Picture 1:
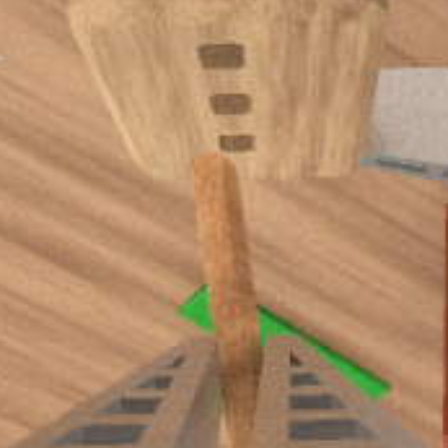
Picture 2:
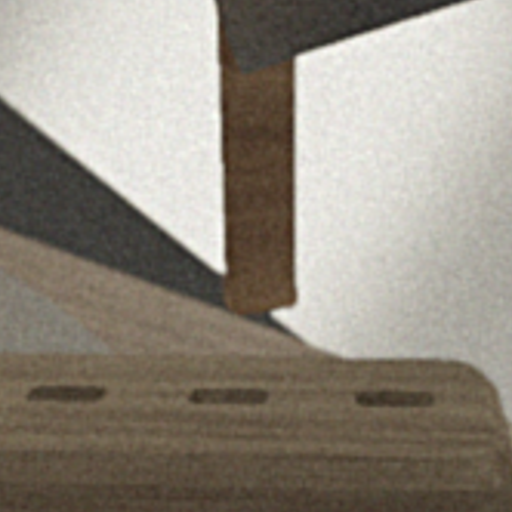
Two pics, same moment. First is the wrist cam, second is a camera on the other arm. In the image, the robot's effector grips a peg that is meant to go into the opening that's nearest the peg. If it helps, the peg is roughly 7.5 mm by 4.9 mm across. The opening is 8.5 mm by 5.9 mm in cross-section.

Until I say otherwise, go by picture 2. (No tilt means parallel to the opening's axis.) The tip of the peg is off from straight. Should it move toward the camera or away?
toward
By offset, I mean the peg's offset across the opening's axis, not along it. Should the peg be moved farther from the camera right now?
No
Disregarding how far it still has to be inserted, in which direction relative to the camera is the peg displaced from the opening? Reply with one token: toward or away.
away
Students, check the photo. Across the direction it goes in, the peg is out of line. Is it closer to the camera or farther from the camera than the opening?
Farther
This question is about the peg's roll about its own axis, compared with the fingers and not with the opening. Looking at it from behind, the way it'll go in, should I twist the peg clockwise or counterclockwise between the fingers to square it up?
clockwise
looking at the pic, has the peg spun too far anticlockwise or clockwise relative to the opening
anticlockwise
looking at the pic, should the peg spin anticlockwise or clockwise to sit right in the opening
clockwise
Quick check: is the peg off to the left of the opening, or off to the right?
It's off to the right.
